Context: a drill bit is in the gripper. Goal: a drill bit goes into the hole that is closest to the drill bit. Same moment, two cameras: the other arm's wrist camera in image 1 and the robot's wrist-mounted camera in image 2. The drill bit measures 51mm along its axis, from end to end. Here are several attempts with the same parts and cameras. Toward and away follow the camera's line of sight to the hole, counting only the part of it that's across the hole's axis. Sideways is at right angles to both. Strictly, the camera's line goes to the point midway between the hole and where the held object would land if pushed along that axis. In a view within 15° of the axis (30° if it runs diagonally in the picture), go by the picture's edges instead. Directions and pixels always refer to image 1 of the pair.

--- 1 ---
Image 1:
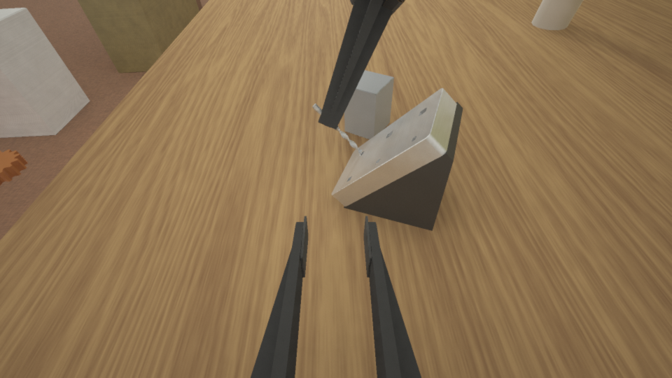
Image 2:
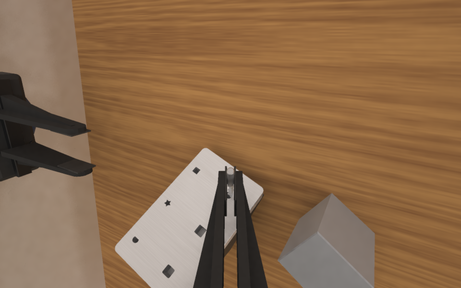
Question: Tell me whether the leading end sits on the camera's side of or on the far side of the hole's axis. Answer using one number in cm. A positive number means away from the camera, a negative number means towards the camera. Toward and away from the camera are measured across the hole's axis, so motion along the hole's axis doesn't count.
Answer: 0.1
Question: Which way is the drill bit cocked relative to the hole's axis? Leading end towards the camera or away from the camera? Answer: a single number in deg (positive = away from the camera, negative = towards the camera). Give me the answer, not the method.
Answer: -2.1
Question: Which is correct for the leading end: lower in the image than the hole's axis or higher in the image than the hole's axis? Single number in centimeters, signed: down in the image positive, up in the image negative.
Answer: 0.0
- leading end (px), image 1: (360, 152)
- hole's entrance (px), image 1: (361, 153)
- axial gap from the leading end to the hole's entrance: 0.1 cm

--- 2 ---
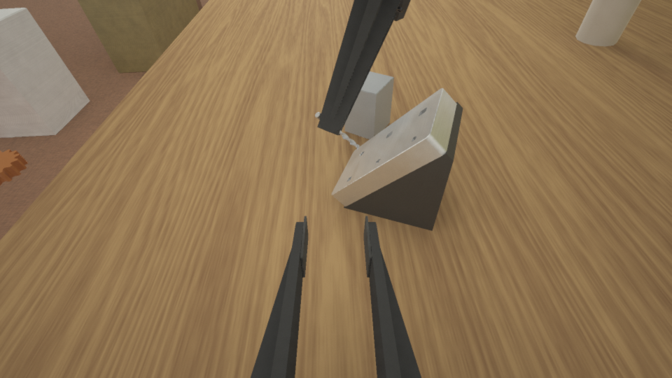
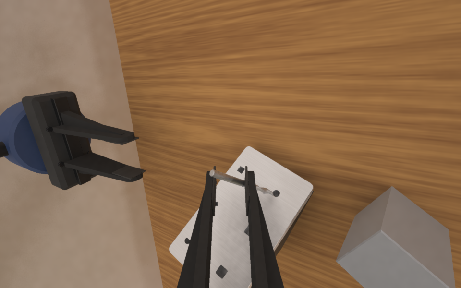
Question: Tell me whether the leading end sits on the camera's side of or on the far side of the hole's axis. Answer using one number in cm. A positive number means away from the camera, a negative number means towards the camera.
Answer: -0.3
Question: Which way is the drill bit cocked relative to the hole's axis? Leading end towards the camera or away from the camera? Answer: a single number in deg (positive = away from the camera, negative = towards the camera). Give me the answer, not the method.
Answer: 34.6
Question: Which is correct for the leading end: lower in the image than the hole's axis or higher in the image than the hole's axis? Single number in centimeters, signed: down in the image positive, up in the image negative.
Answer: -0.1
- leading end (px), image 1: (358, 147)
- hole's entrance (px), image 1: (361, 153)
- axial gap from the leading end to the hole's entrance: 0.6 cm

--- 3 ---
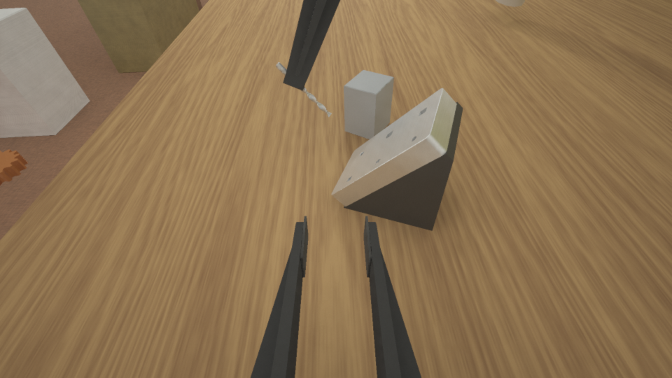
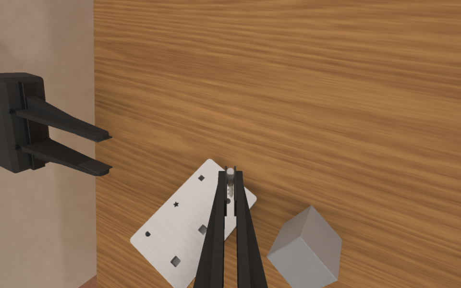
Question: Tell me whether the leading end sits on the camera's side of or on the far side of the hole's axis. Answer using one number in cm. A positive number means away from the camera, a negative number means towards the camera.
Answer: 0.0
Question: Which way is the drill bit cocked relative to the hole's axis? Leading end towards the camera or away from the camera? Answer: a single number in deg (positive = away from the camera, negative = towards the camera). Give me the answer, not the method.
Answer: 3.6
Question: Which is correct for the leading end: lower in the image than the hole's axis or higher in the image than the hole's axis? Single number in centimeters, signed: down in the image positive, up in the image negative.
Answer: -0.4
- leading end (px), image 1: (330, 115)
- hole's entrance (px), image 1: (361, 153)
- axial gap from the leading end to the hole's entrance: 3.8 cm

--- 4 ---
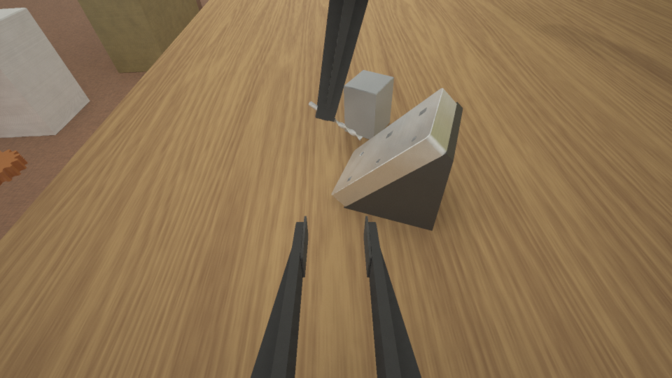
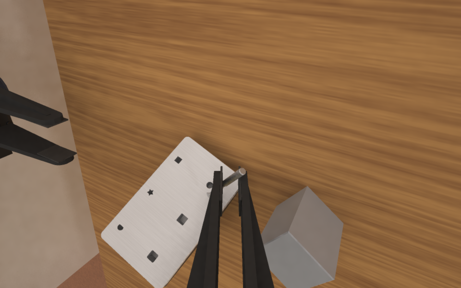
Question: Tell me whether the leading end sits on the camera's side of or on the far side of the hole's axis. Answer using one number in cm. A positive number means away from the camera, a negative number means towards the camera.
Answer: 0.0
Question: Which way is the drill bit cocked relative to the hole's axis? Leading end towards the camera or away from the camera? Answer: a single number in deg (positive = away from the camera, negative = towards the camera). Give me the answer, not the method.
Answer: -25.5
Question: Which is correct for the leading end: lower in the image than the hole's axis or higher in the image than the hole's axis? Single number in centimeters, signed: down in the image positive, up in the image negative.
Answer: -0.8
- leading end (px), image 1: (361, 138)
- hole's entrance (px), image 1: (361, 153)
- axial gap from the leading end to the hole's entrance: 0.9 cm
